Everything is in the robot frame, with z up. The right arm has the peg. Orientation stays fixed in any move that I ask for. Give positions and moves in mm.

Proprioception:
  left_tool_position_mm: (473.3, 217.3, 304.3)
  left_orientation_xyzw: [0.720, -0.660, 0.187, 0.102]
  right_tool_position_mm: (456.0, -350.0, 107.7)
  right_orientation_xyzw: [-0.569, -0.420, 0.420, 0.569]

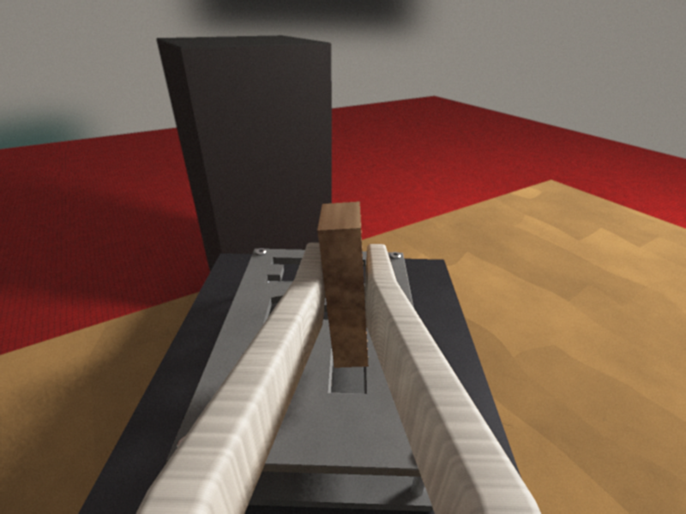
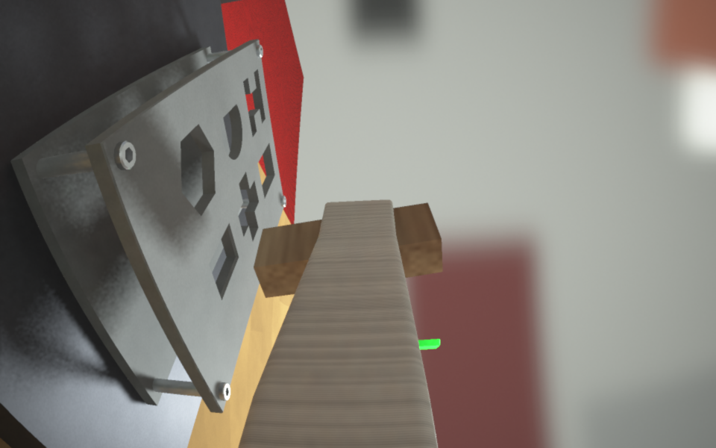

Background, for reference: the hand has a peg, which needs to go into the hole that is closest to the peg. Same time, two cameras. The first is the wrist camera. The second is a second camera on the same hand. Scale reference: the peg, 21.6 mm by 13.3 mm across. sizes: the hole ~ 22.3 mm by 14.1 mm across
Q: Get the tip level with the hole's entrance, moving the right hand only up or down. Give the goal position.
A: (456.0, -350.0, 93.5)
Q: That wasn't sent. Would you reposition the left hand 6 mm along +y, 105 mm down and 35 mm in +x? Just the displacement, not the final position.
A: (35.0, 6.0, -105.0)
